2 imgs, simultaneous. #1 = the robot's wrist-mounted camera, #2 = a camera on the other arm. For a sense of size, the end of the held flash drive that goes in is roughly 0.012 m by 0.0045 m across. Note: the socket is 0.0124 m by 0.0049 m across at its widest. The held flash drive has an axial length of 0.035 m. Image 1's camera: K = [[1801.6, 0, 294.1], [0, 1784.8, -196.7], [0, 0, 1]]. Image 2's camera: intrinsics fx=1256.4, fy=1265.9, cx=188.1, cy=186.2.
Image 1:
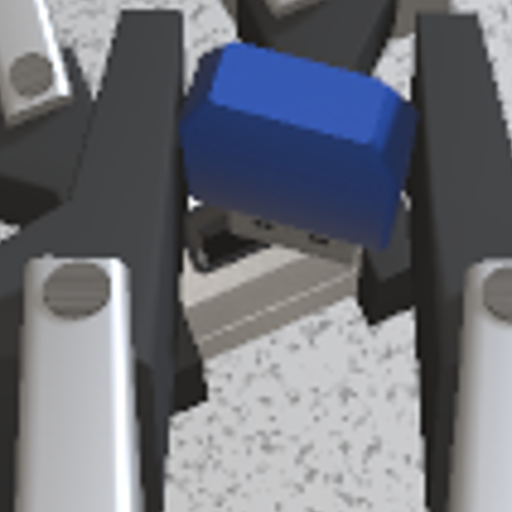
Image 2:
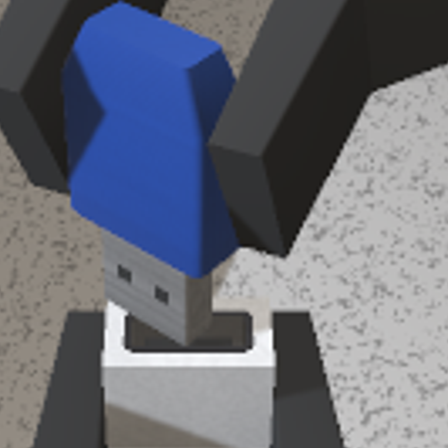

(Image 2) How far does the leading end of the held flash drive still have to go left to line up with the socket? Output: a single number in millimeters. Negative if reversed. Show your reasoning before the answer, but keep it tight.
Tip at [157, 312], socket at [188, 330]
Gap along the axis ≈ 0.2 mm
Pushed straight in, it lands at [157, 313]
Its miss has a component of 30.8 px left
Scale that way ≈ 9.09 px/mm
Offset = 30.8 / 9.09 = 3.4 mm
=> -3.4
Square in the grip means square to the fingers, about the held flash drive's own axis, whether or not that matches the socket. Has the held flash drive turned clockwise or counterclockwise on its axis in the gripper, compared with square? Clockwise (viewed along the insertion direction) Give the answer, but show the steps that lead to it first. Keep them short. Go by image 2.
Across its tip, its midline runs from [117, 289] to [199, 337]
Square in the fingers, that would run from [109, 297] to [207, 328]
So it's rolled about 15° clockwise
=> clockwise
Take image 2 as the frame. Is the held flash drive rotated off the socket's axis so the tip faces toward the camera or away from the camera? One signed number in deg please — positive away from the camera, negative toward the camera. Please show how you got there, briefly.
If it were straight, the held flash drive would be seen about 47° from end-on
It's seen about 47° from end-on
Its rear end leans 47 - 47 = 0°
=> 0
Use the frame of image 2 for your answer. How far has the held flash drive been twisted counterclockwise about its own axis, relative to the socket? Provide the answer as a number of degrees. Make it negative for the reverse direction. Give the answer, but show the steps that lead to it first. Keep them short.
Across its tip, its midline runs from [117, 289] to [199, 337]
Matched to the socket, that would run from [103, 312] to [211, 312]
So it's rolled about 40° clockwise
=> -40
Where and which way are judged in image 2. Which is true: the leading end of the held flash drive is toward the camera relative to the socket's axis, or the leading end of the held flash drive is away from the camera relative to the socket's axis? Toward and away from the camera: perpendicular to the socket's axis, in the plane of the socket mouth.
away
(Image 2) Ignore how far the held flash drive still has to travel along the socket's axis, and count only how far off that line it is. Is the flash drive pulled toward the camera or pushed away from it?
pushed
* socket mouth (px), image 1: [252, 217]
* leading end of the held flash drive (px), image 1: [297, 228]
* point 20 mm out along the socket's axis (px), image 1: [248, 146]
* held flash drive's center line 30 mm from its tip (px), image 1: [298, 115]
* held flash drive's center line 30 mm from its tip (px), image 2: [152, 82]
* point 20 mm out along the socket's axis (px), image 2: [188, 183]
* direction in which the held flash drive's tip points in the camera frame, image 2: [0.00, 0.79, 0.61]
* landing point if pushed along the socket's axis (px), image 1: [297, 228]
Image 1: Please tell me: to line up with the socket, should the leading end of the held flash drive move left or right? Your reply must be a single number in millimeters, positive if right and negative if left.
-4.2
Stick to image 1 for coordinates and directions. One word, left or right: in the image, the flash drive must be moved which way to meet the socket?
left
